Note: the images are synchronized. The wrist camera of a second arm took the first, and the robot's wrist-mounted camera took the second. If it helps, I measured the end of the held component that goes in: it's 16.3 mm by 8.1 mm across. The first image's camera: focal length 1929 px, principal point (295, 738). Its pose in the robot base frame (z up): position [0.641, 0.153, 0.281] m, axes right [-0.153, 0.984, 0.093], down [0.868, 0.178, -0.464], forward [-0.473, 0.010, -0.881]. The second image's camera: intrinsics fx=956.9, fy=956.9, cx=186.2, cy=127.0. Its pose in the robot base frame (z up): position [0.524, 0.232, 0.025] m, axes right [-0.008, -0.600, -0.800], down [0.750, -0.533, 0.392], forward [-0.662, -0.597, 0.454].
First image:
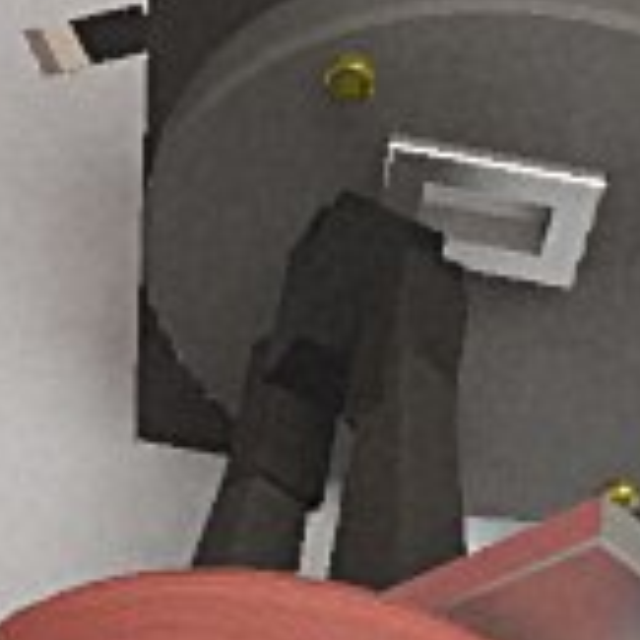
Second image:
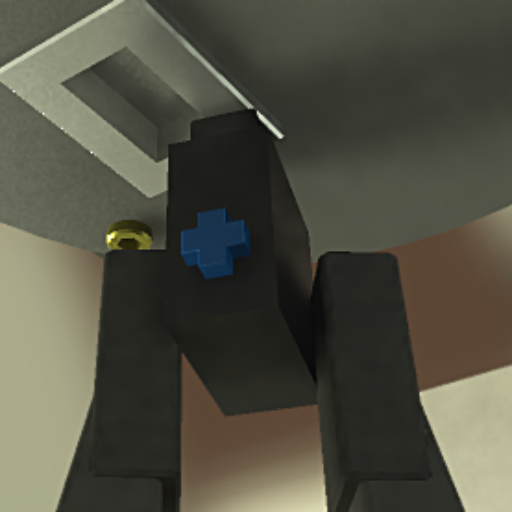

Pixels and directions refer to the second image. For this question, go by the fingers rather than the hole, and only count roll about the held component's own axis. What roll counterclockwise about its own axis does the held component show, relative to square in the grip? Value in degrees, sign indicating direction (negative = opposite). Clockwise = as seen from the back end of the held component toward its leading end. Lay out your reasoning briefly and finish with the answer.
Across its leading end, its midline runs from (211, 159) to (270, 147)
Square in the fingers, that would run from (210, 153) to (271, 153)
So it's rolled about 18° counterclockwise
So: +18
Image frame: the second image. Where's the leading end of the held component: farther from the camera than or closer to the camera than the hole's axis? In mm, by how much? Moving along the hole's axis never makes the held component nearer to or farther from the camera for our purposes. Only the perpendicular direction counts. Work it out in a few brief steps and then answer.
The second image: leading end at (241, 153), hole at (142, 108)
The first image: leading end at (382, 227), hole at (483, 219)
Let g be the gap along the axis, d the offset away from the second image's camera, and s the offset to the right in the second image
s ≈ 12.1 mm
In the second image it looks 5.0 mm out along the axis: 0.74 g + 0.67 d - 0.05 s = 5.0
In the first image it looks 2.7 mm out along the axis: 0.72 g - 0.46 d + 0.52 s = 2.7
Solving: g = 0.2 mm, d = 8.1 mm
So: 8.1 mm farther
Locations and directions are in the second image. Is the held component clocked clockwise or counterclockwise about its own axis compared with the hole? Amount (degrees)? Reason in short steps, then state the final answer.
Across its leading end, its midline runs from (211, 159) to (270, 147)
Matched to the hole, that would run from (216, 164) to (266, 141)
So it's rolled about 19° clockwise
So: 19° clockwise
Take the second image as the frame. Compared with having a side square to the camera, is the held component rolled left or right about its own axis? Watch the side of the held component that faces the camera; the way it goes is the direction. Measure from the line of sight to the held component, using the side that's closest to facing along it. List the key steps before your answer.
Across its leading end, its midline runs from (211, 159) to (270, 147)
Square to the camera, that would run from (210, 154) to (271, 152)
So it's rolled about 14° left
So: Left
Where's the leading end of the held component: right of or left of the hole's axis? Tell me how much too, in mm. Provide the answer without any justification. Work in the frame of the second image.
12.1 mm right
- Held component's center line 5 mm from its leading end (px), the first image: (377, 253)
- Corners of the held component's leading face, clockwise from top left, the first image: (345, 188), (442, 232), (417, 264), (322, 221)
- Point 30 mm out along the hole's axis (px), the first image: (459, 388)
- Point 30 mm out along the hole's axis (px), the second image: (130, 332)
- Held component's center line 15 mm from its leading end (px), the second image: (244, 253)
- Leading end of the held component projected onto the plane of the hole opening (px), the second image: (241, 152)
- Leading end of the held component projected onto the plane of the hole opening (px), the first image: (382, 226)
